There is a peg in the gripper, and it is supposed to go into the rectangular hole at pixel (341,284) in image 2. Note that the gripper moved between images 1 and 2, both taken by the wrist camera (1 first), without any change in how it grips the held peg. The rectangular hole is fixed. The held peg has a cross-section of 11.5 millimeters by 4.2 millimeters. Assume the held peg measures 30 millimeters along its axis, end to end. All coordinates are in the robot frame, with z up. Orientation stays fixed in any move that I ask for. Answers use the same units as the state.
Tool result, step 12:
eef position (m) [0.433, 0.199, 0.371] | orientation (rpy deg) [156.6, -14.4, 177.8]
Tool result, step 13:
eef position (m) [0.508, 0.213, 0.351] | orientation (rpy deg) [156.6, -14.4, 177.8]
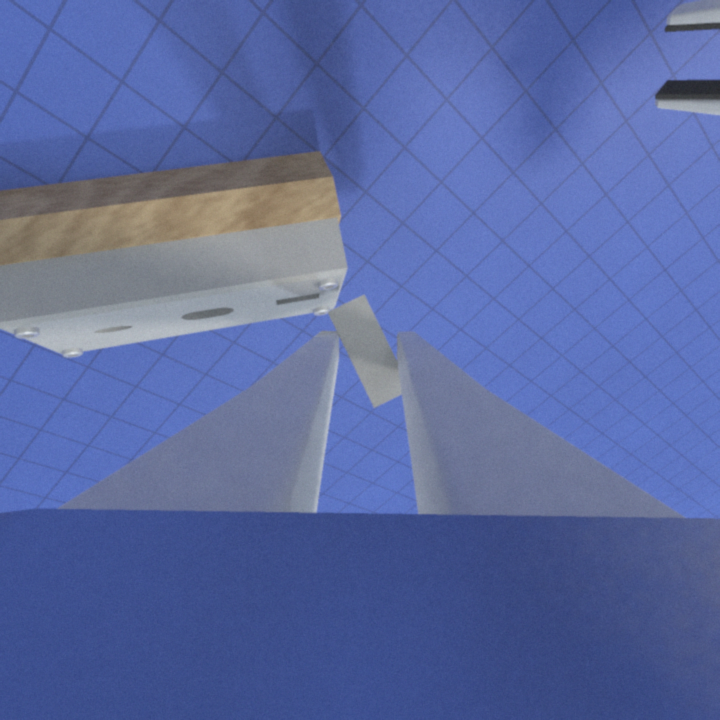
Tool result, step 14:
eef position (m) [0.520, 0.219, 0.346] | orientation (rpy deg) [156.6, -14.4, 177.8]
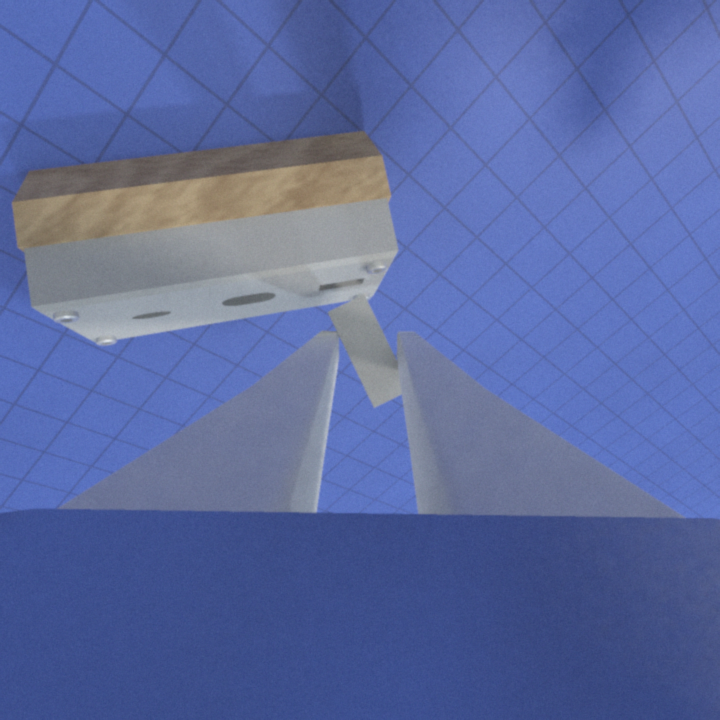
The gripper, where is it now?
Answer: [0.520, 0.219, 0.346]
